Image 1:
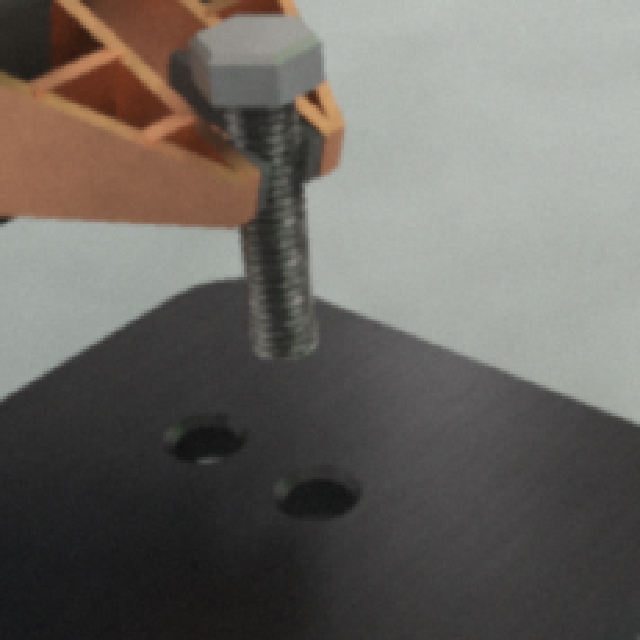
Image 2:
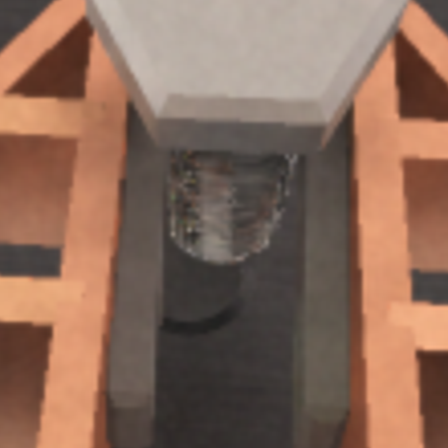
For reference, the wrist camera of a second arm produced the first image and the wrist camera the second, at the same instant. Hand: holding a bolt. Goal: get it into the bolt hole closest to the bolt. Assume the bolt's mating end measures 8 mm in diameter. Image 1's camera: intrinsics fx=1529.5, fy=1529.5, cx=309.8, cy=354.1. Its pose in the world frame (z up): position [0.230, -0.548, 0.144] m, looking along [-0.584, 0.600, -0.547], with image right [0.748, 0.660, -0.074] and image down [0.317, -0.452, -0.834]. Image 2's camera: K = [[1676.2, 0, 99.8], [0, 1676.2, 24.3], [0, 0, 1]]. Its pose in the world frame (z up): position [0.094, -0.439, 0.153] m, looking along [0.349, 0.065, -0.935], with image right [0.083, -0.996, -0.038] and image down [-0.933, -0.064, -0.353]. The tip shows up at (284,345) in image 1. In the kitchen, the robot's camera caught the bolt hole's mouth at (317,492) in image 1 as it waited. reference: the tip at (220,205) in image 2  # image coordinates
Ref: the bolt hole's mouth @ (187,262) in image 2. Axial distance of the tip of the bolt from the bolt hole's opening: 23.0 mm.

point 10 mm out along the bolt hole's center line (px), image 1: (311,429)
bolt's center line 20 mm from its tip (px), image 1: (270,194)
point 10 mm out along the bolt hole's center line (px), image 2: (188,232)
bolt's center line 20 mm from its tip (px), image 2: (231,111)
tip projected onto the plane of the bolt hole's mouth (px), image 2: (212,279)
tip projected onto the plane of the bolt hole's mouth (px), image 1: (300,497)
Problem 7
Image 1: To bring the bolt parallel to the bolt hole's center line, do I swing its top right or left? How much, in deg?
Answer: 0 degrees
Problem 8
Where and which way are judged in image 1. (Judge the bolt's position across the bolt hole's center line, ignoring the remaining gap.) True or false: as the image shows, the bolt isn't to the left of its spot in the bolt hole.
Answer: False
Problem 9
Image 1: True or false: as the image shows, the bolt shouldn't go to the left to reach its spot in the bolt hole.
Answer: True
